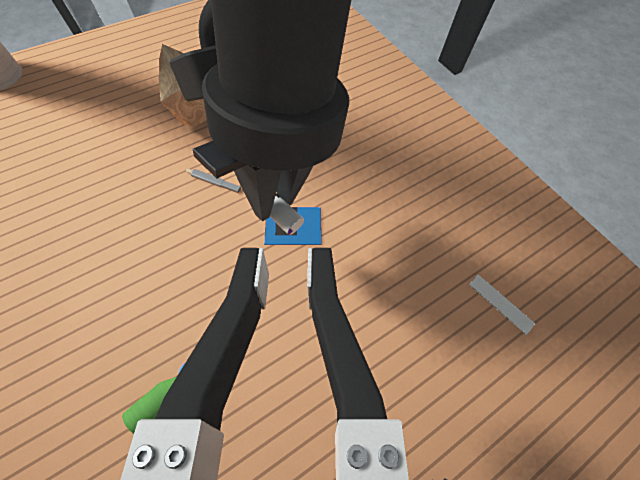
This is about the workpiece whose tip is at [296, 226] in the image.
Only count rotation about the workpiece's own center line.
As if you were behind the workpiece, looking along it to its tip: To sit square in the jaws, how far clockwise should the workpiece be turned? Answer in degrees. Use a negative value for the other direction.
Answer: -27
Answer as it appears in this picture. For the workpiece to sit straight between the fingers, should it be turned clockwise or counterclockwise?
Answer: clockwise
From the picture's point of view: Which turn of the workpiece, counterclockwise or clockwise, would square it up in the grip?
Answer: clockwise
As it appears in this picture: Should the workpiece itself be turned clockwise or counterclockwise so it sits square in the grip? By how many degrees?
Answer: clockwise, 27°
